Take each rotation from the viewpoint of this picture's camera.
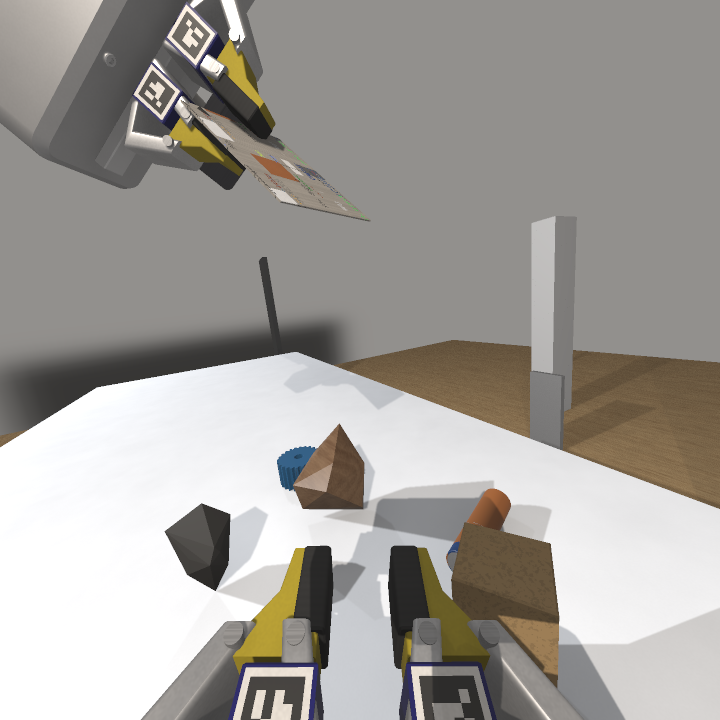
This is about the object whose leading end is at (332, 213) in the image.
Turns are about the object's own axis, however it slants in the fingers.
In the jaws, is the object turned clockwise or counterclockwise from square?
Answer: Counterclockwise
